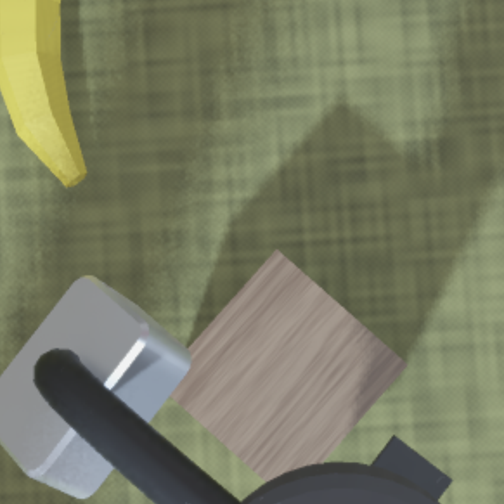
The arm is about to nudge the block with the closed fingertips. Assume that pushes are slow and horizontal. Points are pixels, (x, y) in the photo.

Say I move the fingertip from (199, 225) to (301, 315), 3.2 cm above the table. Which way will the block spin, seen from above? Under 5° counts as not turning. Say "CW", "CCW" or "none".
CW
